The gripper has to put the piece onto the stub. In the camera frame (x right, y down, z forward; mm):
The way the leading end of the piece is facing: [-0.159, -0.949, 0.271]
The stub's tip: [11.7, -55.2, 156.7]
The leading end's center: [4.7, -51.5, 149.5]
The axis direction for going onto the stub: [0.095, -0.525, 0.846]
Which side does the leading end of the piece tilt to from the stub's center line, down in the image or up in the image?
Up

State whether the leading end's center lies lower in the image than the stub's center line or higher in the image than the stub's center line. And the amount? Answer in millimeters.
0.7 mm higher

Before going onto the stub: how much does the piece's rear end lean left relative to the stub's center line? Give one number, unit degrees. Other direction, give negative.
-13

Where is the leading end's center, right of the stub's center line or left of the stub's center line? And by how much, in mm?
6.2 mm left
